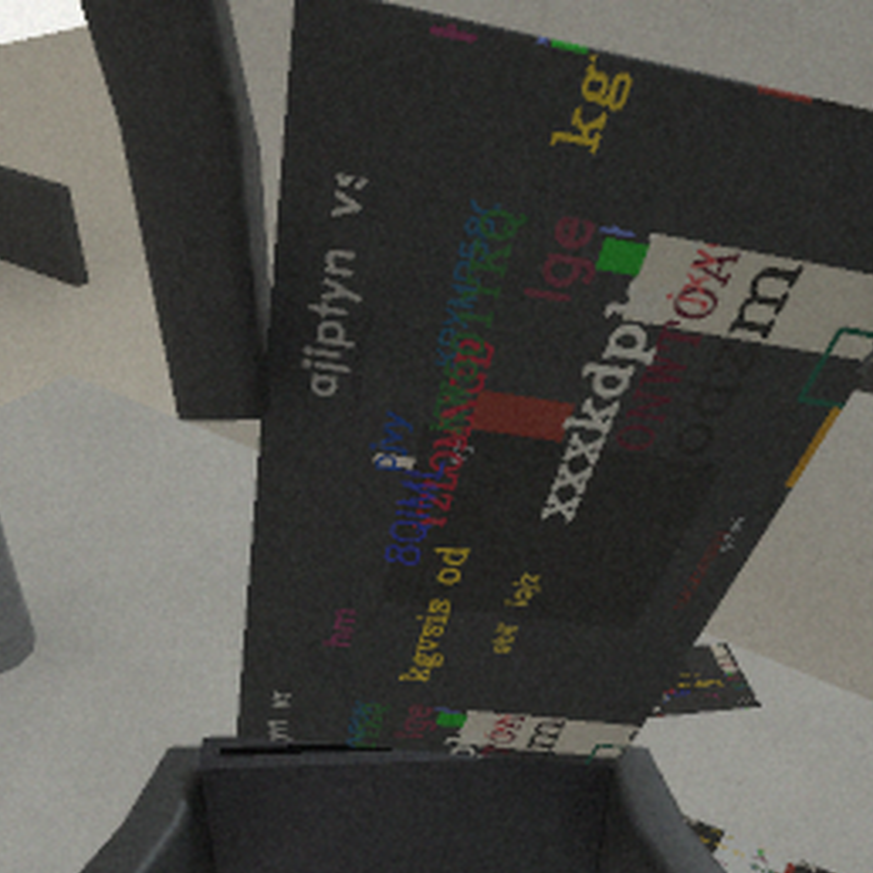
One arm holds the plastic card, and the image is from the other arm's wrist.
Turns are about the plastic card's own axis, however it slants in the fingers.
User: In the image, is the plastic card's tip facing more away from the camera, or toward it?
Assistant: away
